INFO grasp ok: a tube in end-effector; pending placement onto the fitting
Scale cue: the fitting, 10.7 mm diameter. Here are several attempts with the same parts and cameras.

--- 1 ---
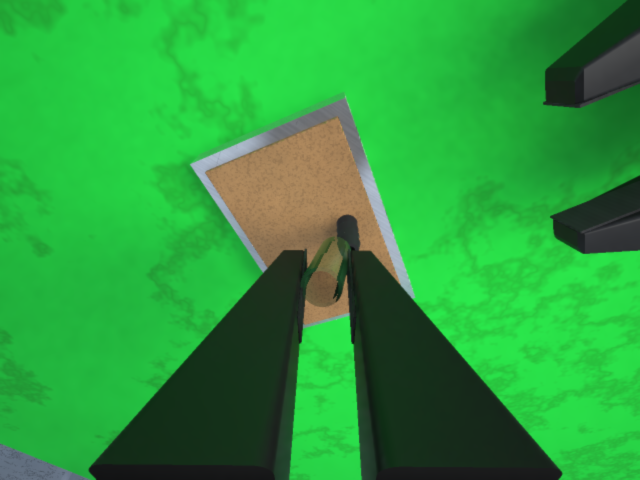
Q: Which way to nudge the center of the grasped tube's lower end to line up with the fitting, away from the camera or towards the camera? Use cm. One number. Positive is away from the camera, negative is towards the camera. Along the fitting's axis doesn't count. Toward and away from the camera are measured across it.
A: +0.19
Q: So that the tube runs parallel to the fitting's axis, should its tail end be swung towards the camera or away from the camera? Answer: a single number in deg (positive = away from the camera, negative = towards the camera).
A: +20

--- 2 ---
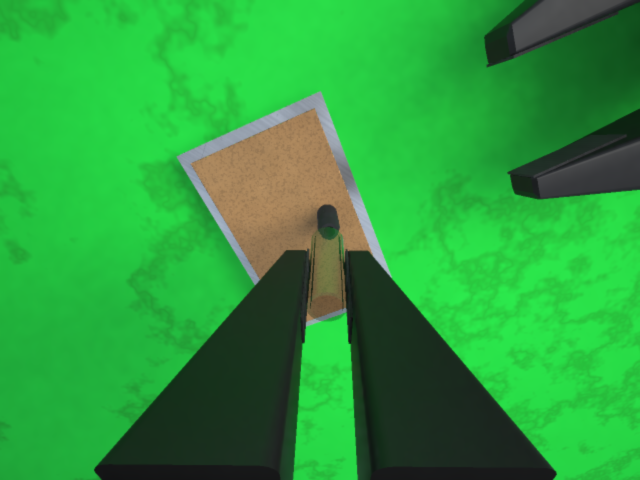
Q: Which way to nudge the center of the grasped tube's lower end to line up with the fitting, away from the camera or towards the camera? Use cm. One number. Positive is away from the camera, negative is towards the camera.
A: +0.09
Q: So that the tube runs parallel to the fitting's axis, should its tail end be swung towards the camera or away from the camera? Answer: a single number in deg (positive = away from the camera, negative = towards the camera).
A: -9

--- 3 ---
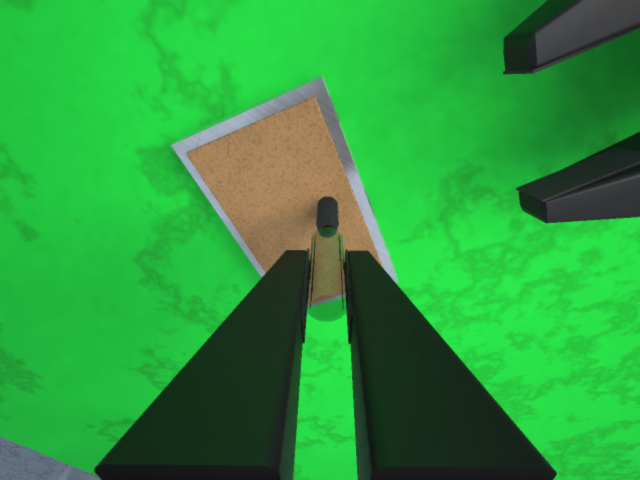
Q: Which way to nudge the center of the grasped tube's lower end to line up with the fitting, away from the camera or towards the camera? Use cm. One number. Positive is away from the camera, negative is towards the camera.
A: 0.00
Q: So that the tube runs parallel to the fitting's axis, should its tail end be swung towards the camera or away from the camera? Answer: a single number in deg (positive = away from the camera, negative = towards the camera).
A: 0

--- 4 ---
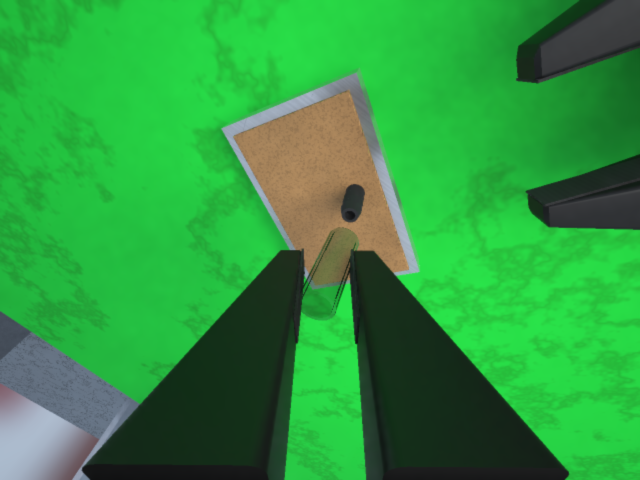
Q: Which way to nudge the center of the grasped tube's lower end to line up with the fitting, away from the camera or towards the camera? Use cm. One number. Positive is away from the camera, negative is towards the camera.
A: +0.21
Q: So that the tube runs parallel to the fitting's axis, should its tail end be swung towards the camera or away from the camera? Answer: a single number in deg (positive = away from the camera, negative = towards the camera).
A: +1

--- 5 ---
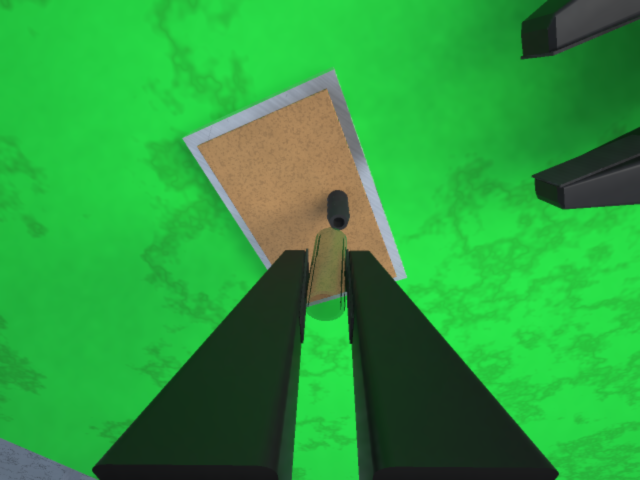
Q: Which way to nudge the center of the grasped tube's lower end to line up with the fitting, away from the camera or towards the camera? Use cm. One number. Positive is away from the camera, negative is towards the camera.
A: -0.33
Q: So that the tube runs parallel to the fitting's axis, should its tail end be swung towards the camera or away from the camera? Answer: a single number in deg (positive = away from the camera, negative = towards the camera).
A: 0

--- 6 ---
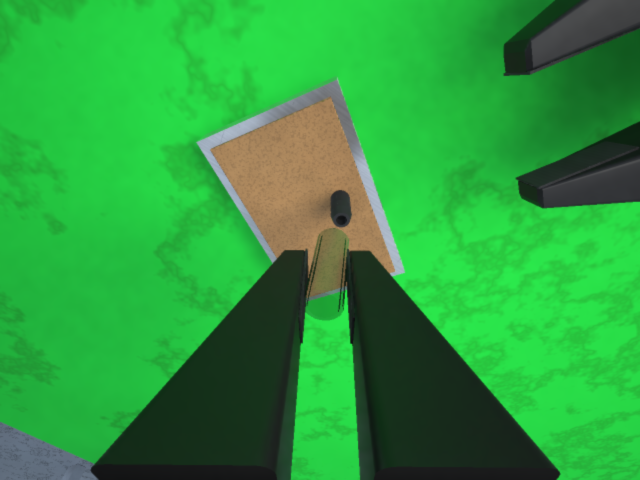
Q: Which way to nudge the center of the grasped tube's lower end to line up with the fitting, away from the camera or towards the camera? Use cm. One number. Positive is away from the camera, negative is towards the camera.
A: +0.19
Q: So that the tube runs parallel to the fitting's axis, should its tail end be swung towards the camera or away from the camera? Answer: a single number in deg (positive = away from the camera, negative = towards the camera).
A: +1

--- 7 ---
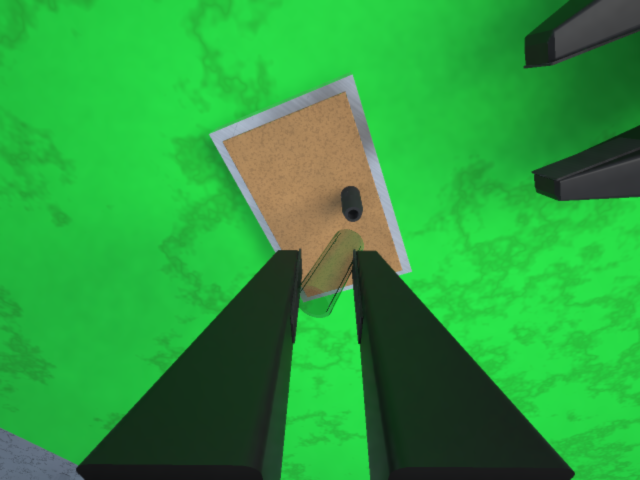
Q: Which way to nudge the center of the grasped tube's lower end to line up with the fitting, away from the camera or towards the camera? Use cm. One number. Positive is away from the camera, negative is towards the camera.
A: -0.10
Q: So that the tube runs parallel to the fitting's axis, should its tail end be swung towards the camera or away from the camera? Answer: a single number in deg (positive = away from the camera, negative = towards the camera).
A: +3

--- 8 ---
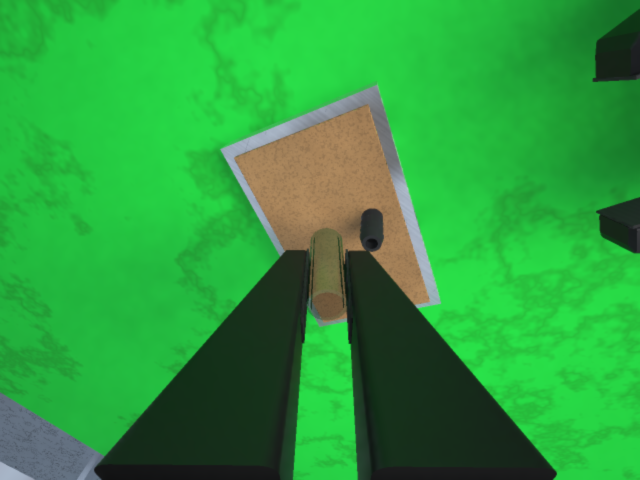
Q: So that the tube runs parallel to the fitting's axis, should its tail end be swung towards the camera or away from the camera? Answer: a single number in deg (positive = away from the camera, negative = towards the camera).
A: +1
